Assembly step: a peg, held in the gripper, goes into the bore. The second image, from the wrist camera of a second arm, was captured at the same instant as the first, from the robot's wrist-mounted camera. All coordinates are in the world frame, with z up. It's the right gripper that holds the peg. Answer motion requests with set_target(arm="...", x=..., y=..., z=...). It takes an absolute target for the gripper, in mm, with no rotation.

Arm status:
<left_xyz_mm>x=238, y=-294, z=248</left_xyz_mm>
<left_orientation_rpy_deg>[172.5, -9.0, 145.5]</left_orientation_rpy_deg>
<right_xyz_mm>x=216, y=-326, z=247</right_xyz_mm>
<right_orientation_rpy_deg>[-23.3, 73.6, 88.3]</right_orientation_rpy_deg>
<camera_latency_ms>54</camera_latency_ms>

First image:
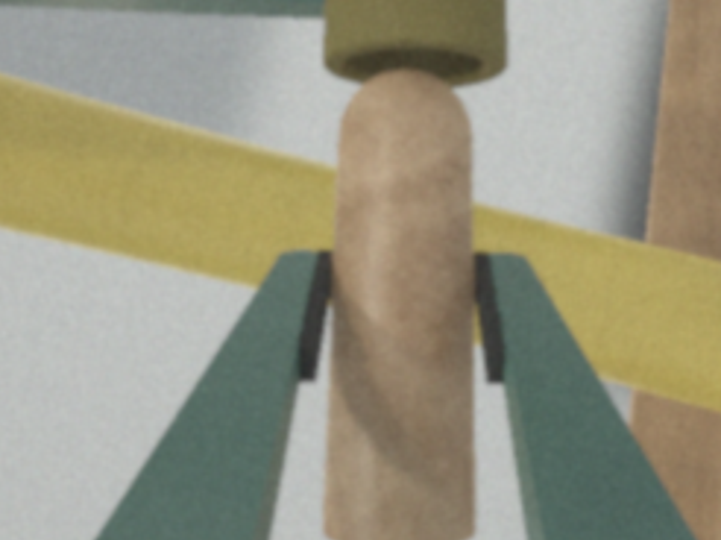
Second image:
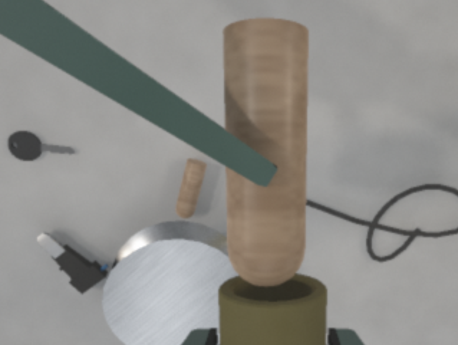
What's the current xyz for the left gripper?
x=238, y=-294, z=248
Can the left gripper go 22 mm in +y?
set_target(arm="left", x=238, y=-272, z=248)
